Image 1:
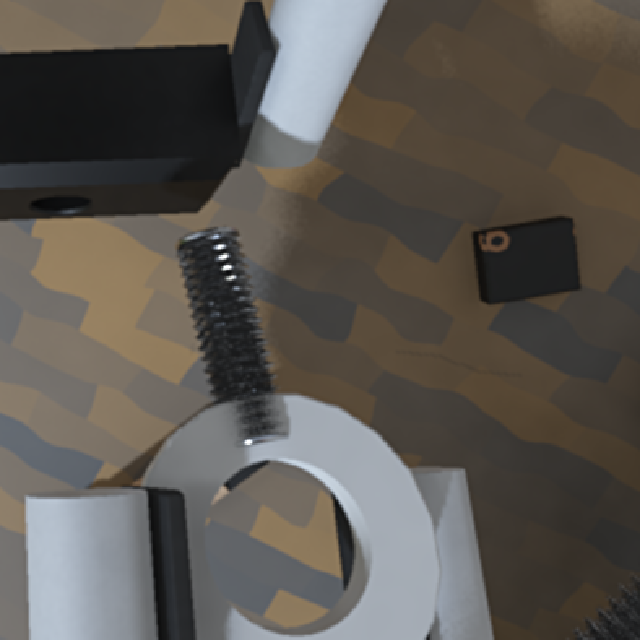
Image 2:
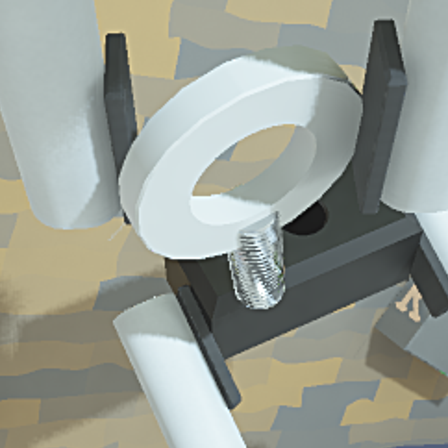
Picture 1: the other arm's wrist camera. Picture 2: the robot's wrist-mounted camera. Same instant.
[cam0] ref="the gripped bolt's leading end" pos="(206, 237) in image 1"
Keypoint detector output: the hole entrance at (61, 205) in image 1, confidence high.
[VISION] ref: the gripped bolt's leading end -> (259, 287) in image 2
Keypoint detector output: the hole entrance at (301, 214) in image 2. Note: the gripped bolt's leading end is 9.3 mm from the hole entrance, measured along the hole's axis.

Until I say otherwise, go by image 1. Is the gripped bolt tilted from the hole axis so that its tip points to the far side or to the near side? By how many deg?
Far side, 3°
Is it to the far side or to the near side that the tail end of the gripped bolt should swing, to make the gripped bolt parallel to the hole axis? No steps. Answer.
Far side
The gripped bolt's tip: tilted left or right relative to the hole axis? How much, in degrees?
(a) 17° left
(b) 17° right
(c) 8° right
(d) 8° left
d
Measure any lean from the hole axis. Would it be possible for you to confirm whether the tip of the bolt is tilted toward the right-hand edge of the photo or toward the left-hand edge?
It is tilted toward the left-hand edge.
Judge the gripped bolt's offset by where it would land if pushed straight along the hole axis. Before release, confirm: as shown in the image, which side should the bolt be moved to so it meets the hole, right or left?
Left
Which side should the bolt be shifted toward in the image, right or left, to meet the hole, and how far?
Left, 18 mm
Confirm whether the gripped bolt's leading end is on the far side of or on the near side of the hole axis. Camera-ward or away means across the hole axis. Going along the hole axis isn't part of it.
Near side
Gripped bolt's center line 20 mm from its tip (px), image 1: (247, 405)
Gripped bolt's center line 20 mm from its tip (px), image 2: (251, 222)
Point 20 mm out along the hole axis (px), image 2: (310, 136)
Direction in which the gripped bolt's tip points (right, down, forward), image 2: [0.13, 0.42, 0.90]
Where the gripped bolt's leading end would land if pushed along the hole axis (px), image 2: (258, 318)
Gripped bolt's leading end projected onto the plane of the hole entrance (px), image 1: (199, 164)
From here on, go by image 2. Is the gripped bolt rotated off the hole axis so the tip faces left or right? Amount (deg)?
Right, 4°
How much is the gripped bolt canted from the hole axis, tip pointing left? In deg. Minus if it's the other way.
-4
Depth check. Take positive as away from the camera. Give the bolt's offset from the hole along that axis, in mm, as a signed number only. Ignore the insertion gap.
-22
